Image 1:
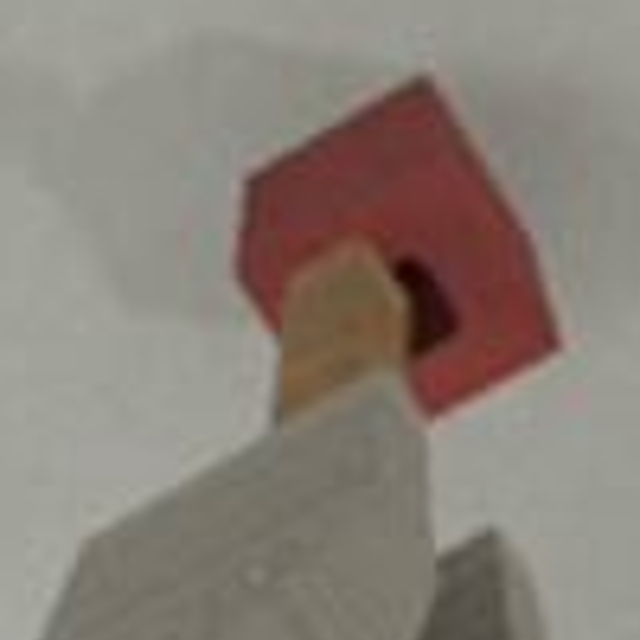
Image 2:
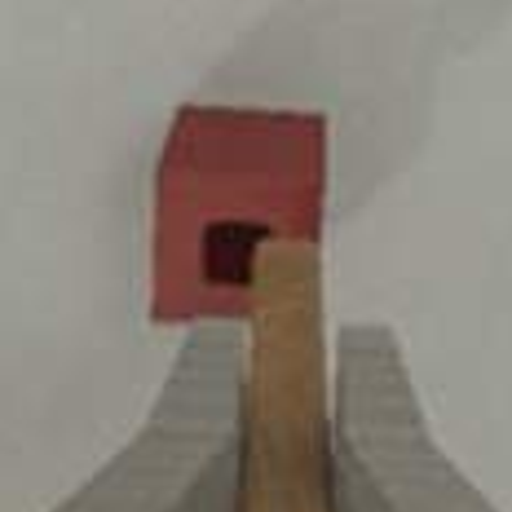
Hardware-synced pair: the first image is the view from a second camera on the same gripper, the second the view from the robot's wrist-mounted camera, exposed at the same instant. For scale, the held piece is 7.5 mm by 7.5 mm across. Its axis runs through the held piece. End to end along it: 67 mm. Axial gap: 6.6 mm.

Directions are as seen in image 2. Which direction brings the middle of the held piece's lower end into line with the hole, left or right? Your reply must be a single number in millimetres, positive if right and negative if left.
-6.1
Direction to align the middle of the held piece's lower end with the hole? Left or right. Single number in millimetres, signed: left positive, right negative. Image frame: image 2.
6.1
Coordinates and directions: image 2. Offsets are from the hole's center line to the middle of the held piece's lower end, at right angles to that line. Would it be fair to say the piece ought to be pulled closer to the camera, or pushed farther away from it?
pushed
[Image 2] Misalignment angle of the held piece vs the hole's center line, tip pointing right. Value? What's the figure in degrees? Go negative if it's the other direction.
-1.0
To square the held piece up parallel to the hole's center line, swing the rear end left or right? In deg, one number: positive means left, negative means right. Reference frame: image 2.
1.0
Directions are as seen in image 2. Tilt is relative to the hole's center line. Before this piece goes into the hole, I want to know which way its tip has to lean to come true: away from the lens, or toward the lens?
Toward the lens
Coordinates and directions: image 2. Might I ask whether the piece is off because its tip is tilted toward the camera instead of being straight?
No
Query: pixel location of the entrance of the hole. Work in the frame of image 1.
(399, 315)
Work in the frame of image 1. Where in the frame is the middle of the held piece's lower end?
(348, 294)
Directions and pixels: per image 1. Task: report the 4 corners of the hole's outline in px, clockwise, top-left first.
(329, 299), (417, 248), (469, 330), (382, 379)
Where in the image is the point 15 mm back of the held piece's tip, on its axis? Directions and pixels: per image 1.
(342, 374)
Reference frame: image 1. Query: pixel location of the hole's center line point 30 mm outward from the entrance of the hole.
(415, 485)
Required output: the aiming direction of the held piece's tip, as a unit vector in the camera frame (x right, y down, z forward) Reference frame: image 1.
[0.02, -0.31, 0.95]
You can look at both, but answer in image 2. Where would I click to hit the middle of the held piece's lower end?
(287, 269)
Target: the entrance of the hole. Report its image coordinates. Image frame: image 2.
(236, 254)
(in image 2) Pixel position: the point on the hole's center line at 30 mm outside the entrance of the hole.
(218, 376)
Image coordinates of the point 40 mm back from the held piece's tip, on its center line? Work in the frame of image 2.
(285, 447)
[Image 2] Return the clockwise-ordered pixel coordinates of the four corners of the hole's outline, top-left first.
(202, 218), (274, 223), (270, 288), (199, 284)
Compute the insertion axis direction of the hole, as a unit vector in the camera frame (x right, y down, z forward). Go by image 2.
[0.00, -0.33, 0.94]
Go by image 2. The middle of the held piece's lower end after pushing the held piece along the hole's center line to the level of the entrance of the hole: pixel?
(288, 246)
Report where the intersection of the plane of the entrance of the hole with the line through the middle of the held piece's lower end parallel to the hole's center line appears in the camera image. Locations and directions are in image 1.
(347, 264)
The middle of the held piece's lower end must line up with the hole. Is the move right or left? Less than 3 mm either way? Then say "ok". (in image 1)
Right
